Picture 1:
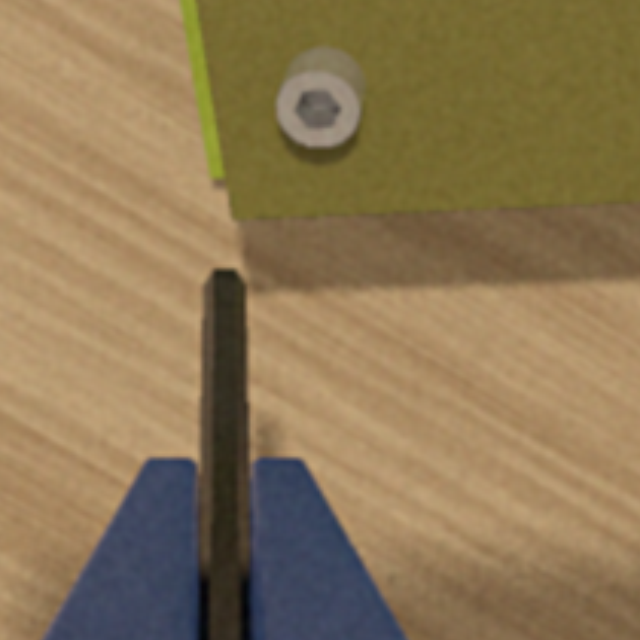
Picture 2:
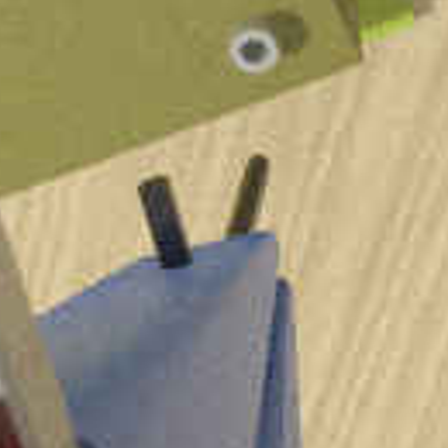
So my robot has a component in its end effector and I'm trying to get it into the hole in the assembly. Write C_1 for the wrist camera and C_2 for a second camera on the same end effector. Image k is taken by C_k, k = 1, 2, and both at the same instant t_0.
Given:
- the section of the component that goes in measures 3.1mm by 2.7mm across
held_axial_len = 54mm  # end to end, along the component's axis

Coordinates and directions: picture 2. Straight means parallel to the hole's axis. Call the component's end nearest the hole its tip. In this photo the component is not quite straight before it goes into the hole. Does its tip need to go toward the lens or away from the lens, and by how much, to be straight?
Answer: Toward the lens, 9°
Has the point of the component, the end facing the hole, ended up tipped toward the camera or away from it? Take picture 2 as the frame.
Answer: Away from it
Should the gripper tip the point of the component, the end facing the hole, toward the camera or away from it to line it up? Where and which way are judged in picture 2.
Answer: Toward the camera
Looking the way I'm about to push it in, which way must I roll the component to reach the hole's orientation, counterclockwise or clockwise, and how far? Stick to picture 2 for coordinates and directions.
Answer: Counterclockwise, 8°.
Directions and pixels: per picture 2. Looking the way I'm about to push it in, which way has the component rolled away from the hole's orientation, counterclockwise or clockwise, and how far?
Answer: Clockwise, 8°.
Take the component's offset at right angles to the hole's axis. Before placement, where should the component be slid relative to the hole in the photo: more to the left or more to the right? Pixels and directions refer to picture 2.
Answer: It should be slid more to the left.
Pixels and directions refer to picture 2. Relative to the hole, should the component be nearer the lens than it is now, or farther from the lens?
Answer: Nearer
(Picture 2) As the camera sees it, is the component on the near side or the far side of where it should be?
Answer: the far side
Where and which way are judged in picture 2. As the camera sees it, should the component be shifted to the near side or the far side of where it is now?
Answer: the near side
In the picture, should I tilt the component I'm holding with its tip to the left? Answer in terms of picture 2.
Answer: Yes
